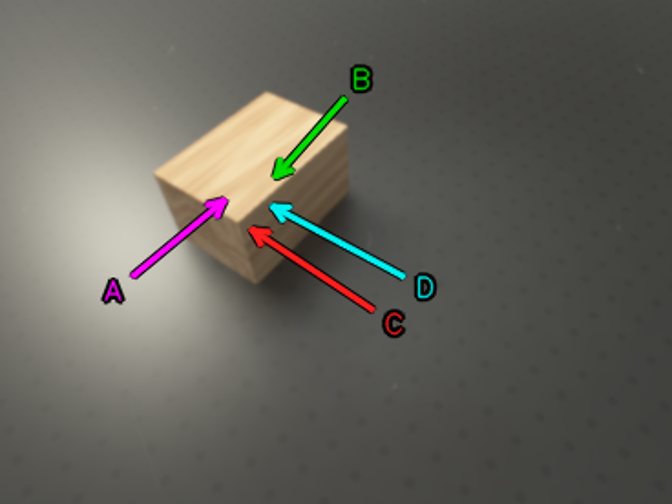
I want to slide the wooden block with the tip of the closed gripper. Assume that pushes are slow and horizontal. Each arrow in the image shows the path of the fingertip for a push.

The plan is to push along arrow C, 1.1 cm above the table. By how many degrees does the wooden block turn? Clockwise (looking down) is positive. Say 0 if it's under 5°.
27
